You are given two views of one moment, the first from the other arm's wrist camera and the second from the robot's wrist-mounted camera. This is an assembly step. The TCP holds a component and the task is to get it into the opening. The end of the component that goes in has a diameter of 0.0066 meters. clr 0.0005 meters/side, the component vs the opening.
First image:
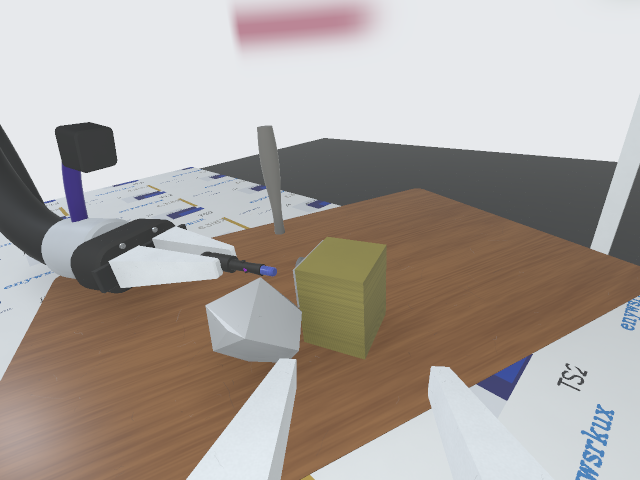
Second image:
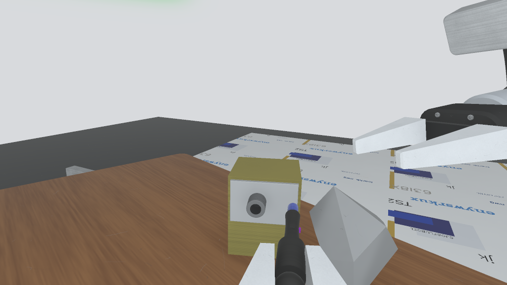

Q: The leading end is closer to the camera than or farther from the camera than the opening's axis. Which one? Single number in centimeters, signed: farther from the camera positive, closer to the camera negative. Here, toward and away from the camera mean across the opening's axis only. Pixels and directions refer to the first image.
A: -2.3

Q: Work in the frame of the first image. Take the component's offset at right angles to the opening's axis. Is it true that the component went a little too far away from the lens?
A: No

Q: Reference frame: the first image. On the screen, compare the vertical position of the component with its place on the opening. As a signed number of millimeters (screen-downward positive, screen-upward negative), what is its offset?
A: +9 mm

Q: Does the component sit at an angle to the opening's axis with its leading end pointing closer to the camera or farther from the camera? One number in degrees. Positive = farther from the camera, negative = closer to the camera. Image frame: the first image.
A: -3.7

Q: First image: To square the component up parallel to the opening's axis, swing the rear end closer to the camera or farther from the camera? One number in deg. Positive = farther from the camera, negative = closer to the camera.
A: -3.7
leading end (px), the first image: [274, 272]
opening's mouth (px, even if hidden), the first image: [299, 264]
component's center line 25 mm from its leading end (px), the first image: [247, 267]
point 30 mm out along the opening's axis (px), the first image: [267, 259]
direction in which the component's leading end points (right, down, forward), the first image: [0.87, 0.10, -0.48]
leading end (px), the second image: [293, 206]
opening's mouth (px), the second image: [255, 209]
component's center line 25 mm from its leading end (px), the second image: [292, 229]
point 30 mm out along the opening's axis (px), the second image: [250, 234]
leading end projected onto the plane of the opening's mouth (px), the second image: [292, 202]
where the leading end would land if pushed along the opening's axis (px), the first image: [281, 273]

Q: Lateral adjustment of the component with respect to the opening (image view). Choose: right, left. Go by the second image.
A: Left

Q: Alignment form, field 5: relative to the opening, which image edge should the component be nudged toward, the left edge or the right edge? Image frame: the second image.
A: Left edge
